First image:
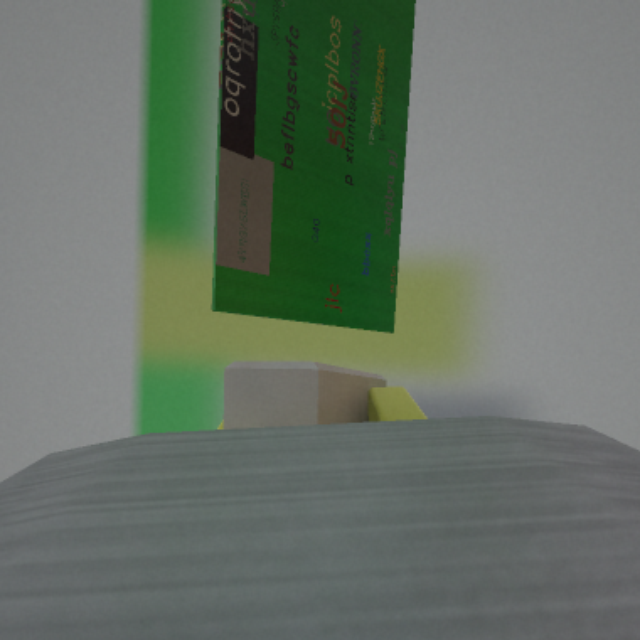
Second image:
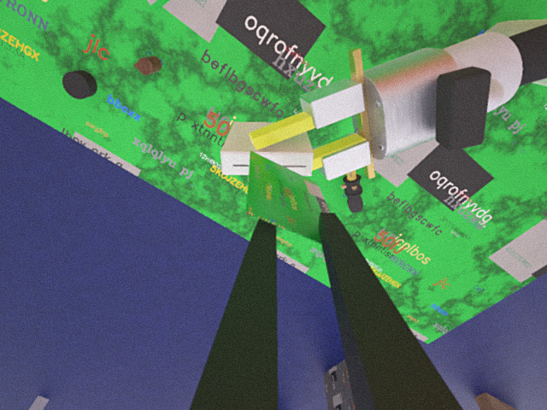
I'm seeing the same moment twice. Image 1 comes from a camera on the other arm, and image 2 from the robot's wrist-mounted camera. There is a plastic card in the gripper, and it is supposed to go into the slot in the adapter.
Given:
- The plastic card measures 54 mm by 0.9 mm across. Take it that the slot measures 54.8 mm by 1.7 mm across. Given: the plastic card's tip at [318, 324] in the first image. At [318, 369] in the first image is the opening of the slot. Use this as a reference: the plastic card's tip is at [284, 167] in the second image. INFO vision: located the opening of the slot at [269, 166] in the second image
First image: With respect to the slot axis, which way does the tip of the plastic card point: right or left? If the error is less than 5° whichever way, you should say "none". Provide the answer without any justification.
none
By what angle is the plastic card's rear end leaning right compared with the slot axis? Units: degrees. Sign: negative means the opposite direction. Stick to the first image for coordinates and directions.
1.6
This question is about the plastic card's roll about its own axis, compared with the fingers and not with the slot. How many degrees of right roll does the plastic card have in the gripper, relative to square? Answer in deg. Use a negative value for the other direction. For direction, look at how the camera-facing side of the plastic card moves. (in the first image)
-26.9
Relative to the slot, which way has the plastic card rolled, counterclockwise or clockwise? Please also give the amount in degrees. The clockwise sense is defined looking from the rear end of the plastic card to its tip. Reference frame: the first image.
27.0° clockwise
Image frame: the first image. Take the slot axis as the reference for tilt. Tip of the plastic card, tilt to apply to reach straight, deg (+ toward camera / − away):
3.8°
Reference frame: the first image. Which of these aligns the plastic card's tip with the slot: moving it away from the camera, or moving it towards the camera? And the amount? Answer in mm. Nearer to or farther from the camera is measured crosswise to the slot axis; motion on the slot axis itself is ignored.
11 mm away
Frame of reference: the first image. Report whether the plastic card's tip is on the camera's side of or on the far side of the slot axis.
Camera's side
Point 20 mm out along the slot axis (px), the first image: [320, 286]
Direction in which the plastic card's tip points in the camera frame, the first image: [-0.06, 0.99, 0.09]
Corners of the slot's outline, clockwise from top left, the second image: [233, 164], [305, 165], [305, 167], [233, 166]
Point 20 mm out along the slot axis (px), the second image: [269, 177]
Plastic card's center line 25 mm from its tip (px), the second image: [287, 181]
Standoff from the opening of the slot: 9 mm
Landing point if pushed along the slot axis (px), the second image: [284, 162]
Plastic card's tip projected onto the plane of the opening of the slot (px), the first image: [317, 367]
